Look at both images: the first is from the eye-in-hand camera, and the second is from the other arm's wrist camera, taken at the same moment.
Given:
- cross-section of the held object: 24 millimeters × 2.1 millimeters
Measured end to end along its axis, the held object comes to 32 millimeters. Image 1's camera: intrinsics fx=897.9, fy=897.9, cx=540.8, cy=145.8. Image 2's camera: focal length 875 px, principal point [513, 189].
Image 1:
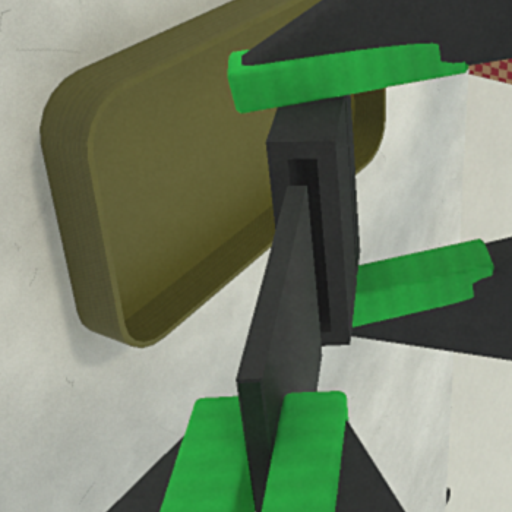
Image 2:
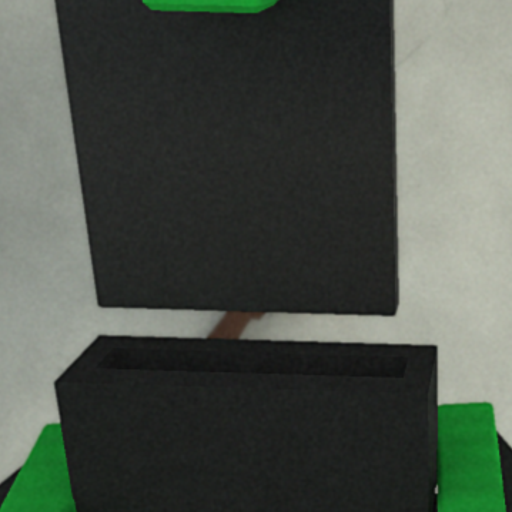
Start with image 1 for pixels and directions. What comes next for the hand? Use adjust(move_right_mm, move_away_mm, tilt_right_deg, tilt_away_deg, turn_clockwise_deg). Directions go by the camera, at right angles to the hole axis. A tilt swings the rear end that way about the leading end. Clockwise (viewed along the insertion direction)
adjust(0.0, 0.0, 0, 0, 0)
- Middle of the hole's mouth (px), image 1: [310, 250]
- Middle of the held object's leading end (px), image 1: [305, 274]
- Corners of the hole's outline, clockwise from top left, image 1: [287, 159], [316, 158], [331, 332], [305, 333]
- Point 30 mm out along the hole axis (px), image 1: [275, 428]
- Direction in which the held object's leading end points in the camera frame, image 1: [-0.12, -0.45, 0.89]
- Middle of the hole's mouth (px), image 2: [255, 362]
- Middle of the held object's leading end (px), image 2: [250, 307]
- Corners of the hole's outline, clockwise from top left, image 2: [113, 347], [408, 357], [403, 377], [94, 368]
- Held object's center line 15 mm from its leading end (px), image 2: [236, 129]
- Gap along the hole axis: 5 mm
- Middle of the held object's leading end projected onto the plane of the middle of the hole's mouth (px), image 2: [255, 362]
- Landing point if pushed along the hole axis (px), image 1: [310, 250]
